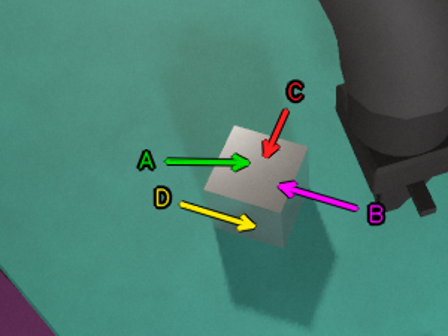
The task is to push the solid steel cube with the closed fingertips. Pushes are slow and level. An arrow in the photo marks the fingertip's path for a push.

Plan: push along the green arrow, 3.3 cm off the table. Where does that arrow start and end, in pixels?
From [167, 161] to [246, 162]

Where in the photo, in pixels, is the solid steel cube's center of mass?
[259, 188]

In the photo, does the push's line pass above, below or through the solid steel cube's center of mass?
Above it

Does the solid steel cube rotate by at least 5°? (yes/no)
yes
